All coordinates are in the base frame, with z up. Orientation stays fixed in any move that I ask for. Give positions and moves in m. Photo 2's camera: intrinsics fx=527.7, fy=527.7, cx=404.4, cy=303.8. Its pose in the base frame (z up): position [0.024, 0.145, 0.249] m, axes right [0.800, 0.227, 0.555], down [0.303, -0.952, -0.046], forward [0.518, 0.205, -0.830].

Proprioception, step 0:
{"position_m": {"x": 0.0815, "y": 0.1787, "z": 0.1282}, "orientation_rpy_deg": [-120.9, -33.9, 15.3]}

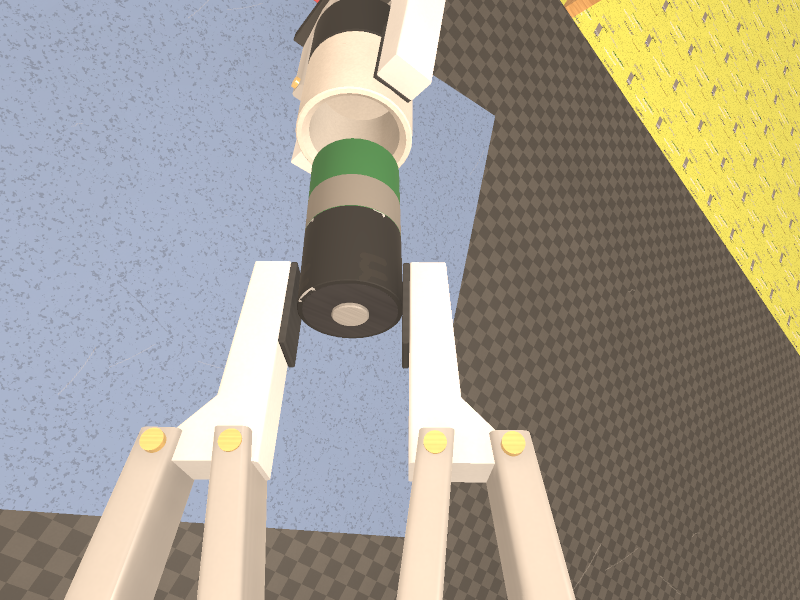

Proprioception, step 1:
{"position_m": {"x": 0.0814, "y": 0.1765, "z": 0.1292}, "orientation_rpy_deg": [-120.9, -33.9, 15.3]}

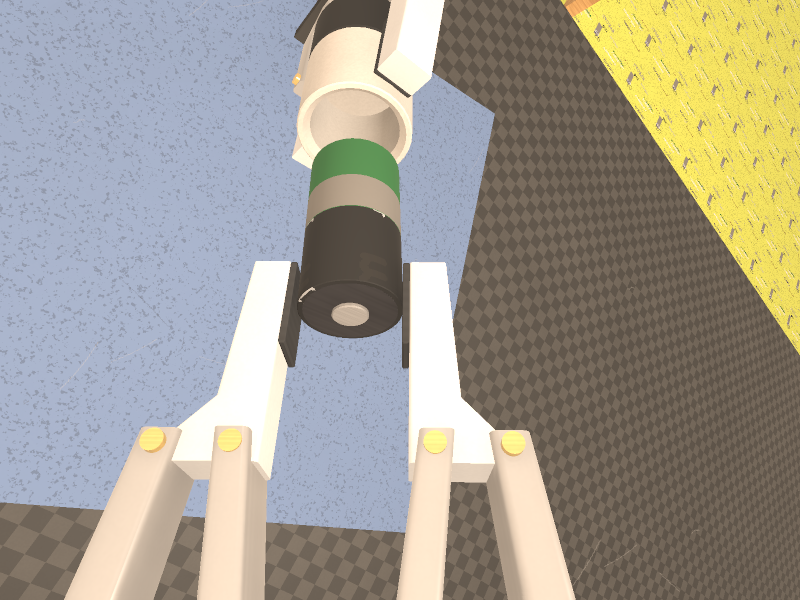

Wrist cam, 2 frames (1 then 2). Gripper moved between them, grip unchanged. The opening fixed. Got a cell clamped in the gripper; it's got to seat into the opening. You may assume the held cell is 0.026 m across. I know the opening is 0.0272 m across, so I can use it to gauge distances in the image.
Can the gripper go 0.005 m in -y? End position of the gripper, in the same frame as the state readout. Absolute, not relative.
{"x": 0.0814, "y": 0.1715, "z": 0.1292}

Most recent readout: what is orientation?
[-120.9, -33.9, 15.3]
